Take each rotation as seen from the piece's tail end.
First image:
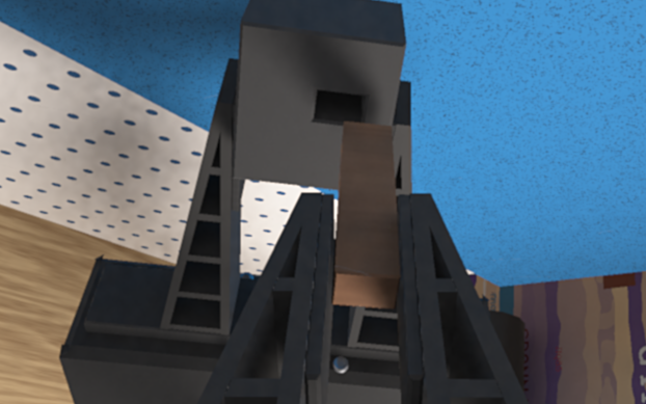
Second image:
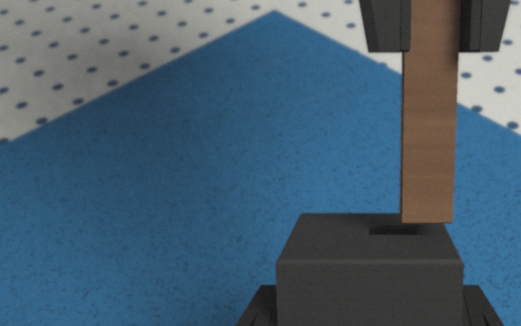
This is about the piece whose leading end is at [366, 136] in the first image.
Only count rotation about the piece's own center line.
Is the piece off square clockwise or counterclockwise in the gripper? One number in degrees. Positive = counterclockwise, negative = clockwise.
-6
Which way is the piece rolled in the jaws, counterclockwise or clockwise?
Clockwise
